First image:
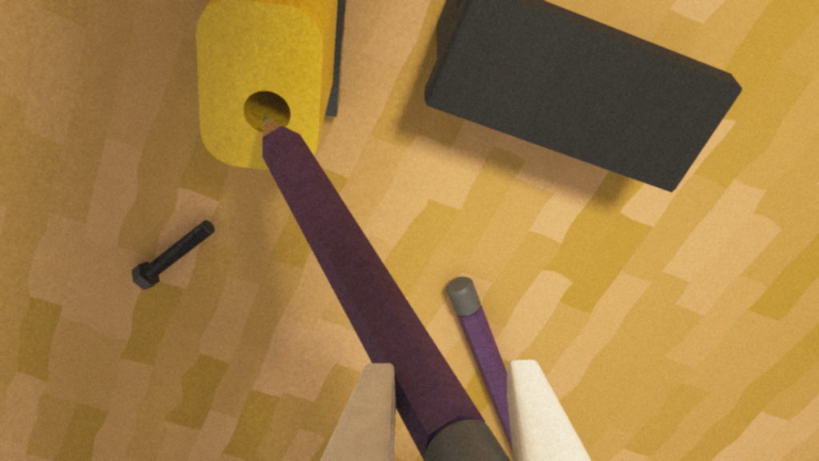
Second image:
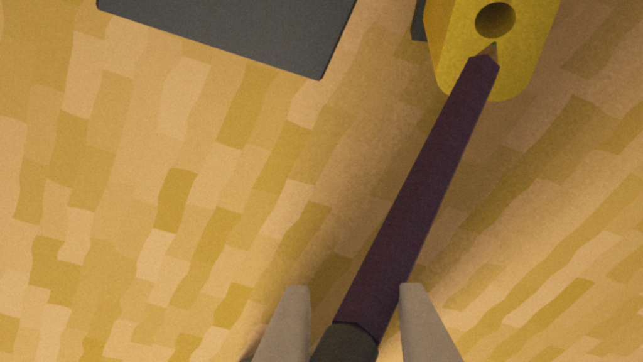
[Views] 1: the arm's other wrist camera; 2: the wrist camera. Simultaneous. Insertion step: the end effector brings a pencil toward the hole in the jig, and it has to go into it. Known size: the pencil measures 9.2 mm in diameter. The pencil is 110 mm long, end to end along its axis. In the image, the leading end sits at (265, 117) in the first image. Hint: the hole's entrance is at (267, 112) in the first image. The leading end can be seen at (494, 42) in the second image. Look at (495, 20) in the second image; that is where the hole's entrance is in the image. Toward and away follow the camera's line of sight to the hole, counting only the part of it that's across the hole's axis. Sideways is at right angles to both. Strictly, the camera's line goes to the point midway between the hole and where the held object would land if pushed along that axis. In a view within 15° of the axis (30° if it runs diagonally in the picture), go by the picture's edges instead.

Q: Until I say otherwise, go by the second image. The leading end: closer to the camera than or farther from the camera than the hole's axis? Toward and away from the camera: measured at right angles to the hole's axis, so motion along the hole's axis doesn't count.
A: farther
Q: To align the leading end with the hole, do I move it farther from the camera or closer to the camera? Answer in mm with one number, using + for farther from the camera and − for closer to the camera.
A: -2
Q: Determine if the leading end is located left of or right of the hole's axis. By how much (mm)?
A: 2 mm left
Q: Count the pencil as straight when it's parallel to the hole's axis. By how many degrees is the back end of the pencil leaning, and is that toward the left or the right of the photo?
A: 21°, toward the left.
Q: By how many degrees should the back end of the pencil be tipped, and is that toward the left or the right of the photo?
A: 21°, toward the right.
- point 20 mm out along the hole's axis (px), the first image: (251, 155)
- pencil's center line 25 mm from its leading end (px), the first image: (295, 170)
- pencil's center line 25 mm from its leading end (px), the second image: (471, 92)
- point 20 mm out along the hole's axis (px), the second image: (510, 59)
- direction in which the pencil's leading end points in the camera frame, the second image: [0.41, -0.62, 0.67]
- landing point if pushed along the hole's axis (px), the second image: (489, 28)
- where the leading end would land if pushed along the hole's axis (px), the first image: (270, 102)
